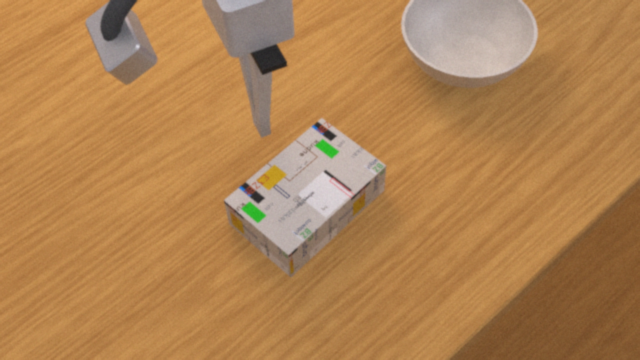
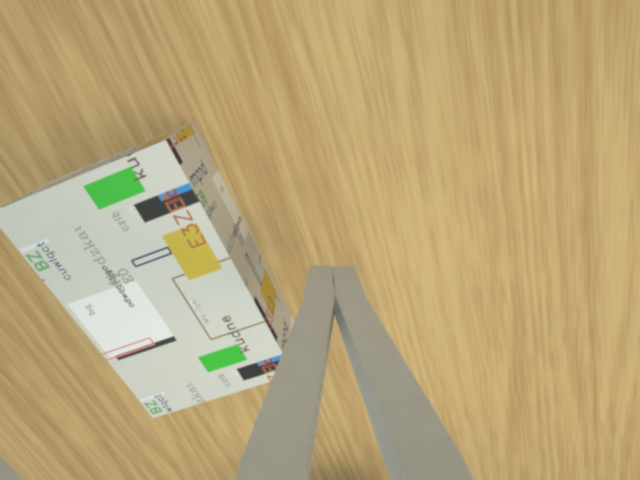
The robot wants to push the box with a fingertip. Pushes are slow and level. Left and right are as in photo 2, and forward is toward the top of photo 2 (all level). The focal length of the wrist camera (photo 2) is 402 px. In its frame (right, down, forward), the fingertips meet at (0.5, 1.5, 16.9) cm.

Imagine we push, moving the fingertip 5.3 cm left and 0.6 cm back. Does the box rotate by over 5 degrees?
No.
